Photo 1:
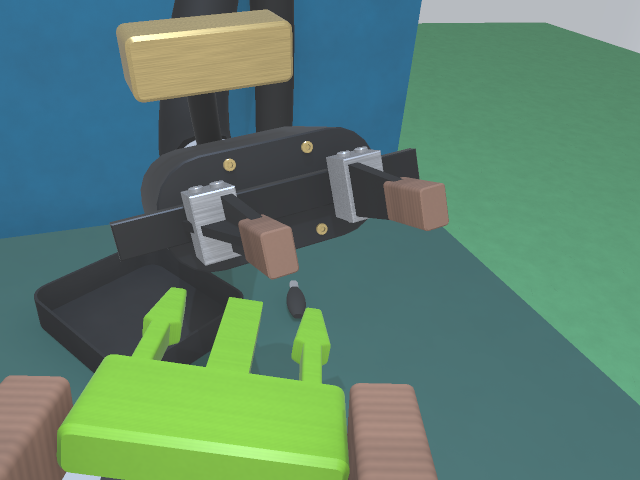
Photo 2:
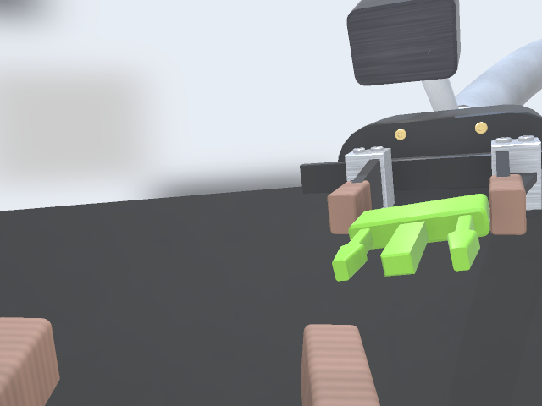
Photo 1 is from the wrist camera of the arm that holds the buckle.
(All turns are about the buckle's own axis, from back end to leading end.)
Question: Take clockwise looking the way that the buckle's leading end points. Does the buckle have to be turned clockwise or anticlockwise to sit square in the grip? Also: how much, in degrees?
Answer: anticlockwise, 7.8°
